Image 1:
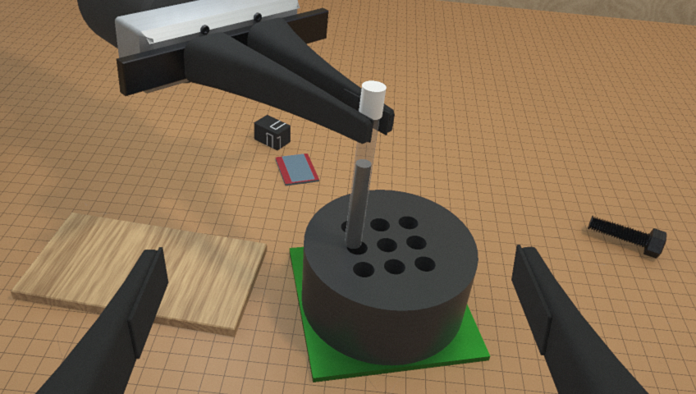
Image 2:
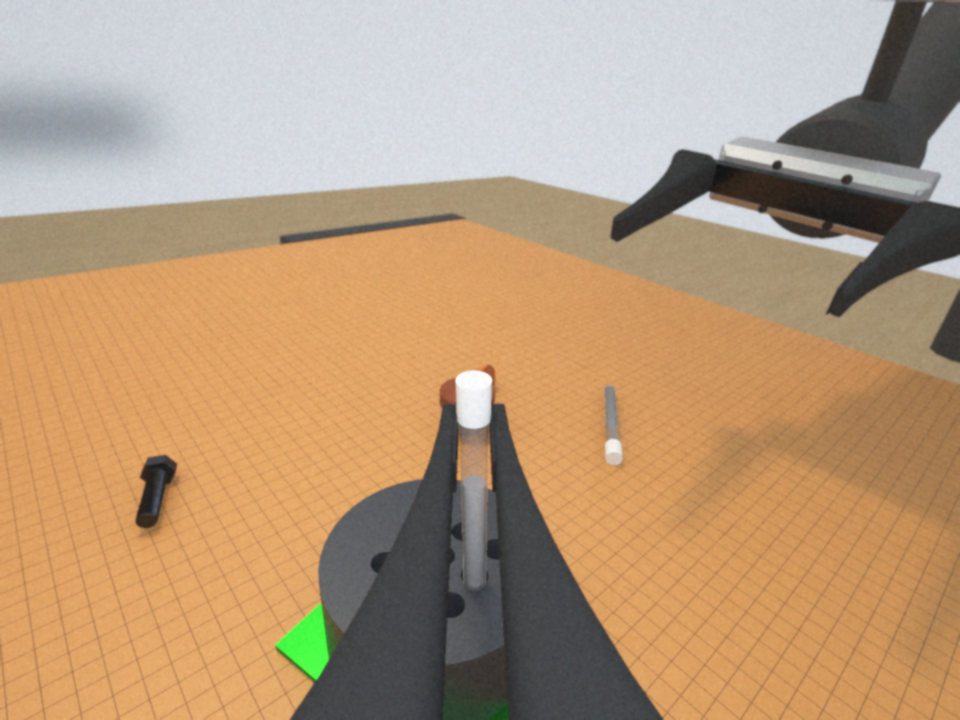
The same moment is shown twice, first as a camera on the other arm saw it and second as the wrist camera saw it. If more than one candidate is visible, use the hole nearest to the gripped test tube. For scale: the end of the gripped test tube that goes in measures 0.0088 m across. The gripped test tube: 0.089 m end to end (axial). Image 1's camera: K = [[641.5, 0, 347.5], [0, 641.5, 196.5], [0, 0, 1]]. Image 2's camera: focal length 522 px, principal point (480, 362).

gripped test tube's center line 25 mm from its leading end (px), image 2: (474, 534)

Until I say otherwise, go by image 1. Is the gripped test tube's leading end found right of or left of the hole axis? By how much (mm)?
2.5 mm left

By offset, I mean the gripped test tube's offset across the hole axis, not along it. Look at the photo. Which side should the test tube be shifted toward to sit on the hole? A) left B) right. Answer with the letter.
B

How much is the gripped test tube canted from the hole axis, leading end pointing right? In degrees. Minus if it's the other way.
-1
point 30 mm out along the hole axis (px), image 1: (362, 202)
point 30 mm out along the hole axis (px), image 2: (479, 517)
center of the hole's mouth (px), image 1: (357, 247)
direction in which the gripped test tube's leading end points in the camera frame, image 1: [-0.10, 0.81, 0.58]
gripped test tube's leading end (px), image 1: (352, 243)

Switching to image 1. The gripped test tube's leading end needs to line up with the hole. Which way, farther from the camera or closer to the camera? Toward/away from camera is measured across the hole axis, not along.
closer

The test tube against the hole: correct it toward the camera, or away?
toward the camera
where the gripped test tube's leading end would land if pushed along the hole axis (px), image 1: (352, 244)
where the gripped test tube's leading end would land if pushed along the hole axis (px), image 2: (474, 582)
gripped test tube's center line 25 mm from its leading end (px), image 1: (358, 205)

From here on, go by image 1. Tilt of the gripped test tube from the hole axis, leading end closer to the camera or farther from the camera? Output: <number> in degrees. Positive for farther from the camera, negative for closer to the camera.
-3

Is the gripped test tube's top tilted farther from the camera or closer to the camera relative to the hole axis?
farther
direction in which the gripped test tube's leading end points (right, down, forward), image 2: [0.00, 0.87, 0.49]
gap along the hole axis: 0.4 mm
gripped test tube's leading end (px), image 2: (474, 581)
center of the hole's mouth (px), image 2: (474, 575)
